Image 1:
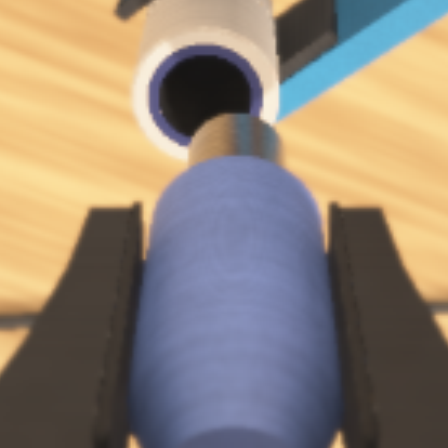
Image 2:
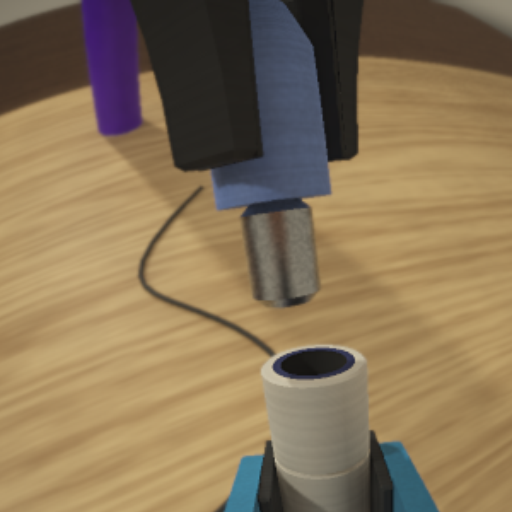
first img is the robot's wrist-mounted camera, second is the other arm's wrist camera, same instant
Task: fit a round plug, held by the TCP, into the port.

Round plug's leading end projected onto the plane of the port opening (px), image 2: (295, 369)
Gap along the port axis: 10.2 mm
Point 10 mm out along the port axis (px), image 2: (307, 298)
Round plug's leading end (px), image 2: (287, 301)
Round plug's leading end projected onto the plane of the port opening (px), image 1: (237, 104)
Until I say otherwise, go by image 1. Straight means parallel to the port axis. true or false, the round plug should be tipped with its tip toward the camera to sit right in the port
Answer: false
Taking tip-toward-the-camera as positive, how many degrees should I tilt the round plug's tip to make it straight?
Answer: -3 degrees
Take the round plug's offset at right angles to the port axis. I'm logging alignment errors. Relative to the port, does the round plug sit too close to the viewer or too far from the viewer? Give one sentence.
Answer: It sits too far from the viewer.
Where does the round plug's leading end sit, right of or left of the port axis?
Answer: Right
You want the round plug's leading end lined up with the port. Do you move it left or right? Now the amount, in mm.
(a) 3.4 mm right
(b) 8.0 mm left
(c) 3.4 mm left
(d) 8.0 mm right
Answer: c
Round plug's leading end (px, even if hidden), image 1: (237, 149)
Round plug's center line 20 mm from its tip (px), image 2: (268, 158)
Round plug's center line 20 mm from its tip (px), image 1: (236, 274)
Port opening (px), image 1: (205, 97)
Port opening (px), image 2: (313, 362)
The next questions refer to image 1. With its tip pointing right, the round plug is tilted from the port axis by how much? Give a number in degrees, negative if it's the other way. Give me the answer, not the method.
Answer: 0
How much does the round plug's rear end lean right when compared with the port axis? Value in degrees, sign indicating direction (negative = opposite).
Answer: 0
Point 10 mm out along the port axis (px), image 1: (202, 141)
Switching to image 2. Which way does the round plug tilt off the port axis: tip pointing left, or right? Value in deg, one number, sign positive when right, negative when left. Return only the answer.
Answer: 2
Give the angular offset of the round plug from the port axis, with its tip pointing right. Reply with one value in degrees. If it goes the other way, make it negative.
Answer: 2
